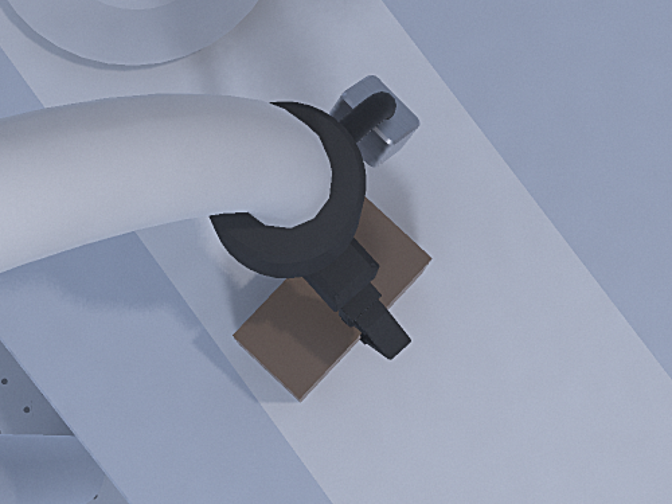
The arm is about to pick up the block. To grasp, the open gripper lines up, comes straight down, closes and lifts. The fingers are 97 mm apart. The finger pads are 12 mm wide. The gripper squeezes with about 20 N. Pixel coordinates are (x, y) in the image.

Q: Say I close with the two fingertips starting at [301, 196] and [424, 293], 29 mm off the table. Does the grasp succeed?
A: Yes
